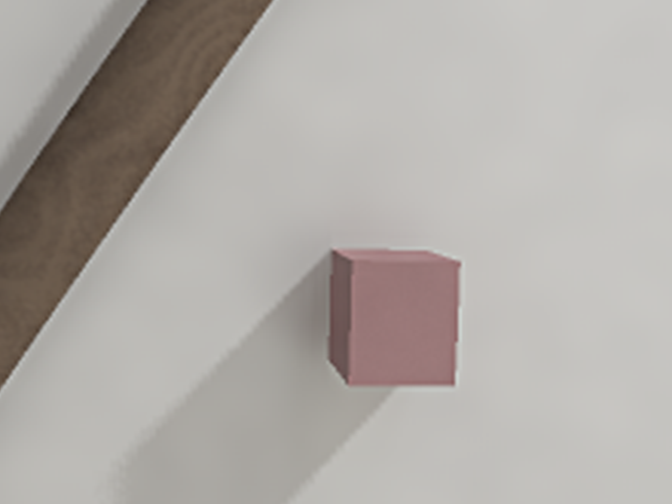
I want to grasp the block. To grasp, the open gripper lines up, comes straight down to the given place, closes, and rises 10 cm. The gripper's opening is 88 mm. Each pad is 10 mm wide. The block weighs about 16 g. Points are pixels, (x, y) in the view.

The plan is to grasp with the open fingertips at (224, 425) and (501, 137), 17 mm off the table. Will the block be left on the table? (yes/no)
yes
